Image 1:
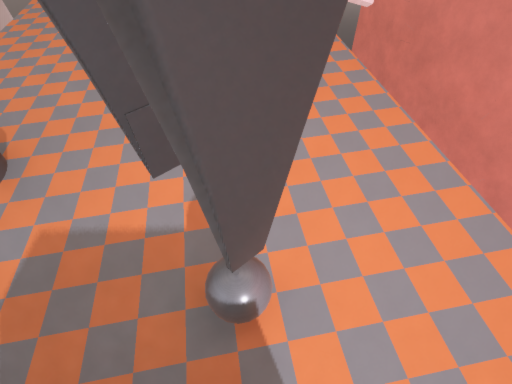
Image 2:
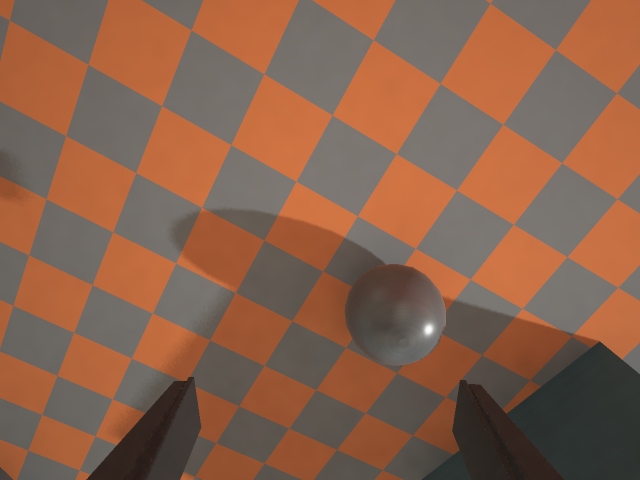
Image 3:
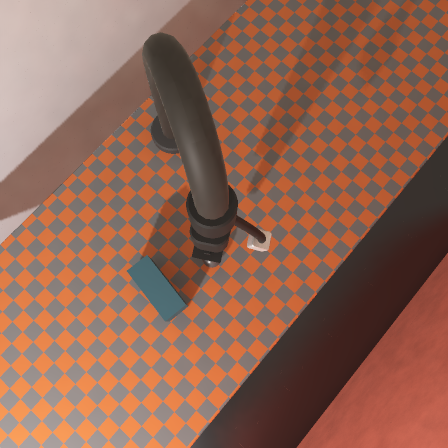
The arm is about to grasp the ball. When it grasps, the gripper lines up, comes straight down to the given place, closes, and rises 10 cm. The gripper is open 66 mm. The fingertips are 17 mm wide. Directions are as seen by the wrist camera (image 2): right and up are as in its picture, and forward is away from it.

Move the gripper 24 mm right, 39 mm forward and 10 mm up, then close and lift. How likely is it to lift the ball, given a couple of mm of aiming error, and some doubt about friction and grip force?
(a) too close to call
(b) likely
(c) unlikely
a

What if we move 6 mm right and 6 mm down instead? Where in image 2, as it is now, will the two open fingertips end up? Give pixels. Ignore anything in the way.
(222, 426) and (479, 430)

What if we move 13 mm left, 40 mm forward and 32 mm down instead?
(201, 439) and (379, 442)

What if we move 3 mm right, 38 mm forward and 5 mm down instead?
(243, 369) and (424, 371)

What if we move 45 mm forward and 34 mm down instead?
(238, 436) and (410, 438)

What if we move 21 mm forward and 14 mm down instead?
(220, 416) and (430, 418)

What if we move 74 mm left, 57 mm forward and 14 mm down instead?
(68, 372) and (225, 374)
